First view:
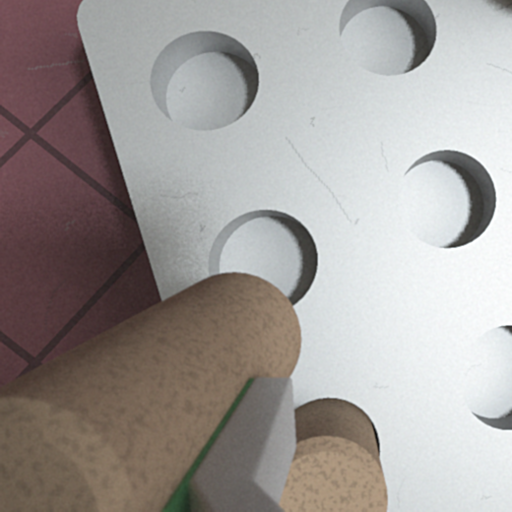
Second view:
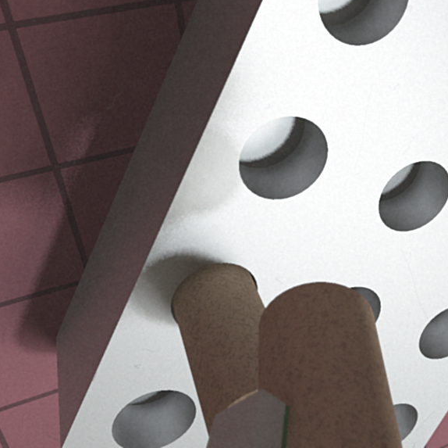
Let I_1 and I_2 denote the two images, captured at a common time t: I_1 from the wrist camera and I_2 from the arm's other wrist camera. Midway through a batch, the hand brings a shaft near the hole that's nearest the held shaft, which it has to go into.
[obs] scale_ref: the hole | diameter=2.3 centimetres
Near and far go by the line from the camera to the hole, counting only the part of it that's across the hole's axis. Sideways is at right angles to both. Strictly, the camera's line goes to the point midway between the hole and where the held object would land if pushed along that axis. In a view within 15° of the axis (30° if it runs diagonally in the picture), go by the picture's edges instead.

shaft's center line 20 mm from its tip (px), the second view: (325, 408)
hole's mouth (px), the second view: (284, 159)
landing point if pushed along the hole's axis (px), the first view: (263, 322)
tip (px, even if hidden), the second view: (316, 319)
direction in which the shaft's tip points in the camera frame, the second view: [-0.09, -0.46, 0.88]
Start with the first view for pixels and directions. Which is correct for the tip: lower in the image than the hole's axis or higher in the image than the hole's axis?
lower
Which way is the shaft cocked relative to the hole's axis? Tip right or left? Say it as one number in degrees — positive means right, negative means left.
+11.9
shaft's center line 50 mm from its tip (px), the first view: (62, 478)
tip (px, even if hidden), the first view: (238, 335)
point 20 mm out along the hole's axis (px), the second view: (314, 201)
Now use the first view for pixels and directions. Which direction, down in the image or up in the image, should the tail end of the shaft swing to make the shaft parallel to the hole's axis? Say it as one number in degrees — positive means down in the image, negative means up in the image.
-12.2
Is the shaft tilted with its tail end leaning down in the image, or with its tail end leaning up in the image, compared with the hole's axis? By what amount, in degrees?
down, 12.2 degrees
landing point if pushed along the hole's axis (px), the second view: (250, 198)
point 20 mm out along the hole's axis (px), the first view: (254, 259)
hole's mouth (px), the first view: (263, 262)
